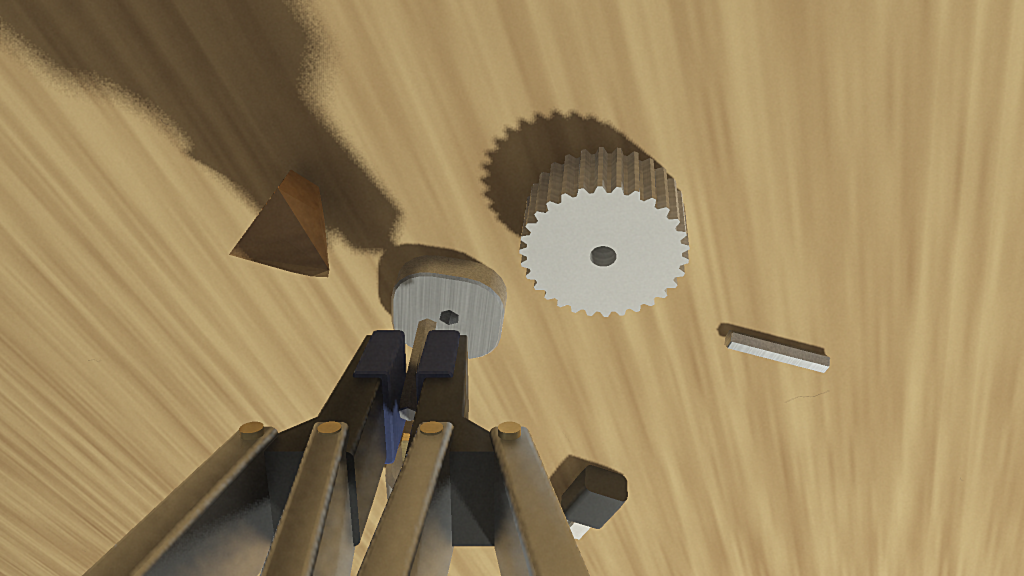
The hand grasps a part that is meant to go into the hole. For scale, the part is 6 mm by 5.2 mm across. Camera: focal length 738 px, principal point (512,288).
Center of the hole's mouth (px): (449,317)
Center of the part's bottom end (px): (428,324)
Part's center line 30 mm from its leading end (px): (410,408)
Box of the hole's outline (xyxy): [439, 310, 458, 324]
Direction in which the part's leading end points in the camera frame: [0.07, -0.67, 0.74]
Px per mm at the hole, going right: 3.3
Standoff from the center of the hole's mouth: 11.9 mm
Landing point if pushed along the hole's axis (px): (436,296)
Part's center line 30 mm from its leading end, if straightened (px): (405,408)
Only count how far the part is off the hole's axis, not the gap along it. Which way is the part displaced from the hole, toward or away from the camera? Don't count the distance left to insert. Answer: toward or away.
toward
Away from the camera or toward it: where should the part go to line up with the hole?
Away from it
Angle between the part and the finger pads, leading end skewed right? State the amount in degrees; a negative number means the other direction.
4.0
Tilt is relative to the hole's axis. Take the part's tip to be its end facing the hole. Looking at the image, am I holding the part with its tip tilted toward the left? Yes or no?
Yes
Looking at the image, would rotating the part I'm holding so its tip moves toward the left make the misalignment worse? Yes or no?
Yes
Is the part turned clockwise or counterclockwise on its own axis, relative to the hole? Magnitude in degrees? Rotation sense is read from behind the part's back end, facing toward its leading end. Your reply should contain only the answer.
Counterclockwise, 6.4°
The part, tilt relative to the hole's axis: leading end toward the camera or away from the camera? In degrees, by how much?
Away, 1.0°
